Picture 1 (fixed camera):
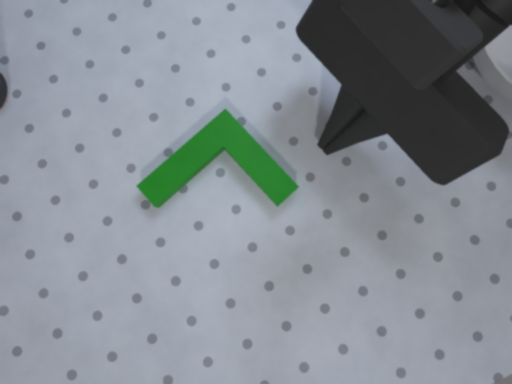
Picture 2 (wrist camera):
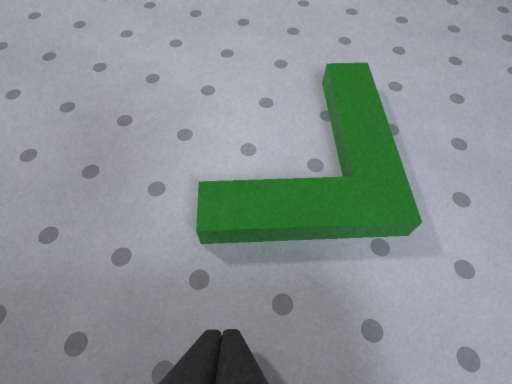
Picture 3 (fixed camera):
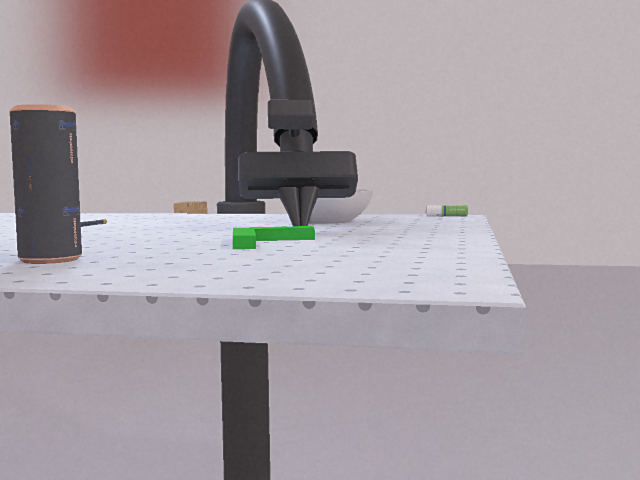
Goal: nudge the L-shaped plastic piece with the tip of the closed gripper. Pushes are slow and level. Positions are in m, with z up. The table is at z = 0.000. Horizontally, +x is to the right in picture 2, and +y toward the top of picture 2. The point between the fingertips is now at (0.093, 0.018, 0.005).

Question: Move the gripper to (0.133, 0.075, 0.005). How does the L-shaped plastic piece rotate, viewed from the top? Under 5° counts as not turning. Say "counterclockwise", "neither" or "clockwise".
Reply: neither

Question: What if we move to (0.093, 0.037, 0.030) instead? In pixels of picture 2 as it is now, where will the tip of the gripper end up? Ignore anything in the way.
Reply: (219, 271)

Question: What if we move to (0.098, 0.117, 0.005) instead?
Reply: (242, 130)

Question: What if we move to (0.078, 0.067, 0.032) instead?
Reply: (178, 188)

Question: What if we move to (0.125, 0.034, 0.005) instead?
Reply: (309, 301)
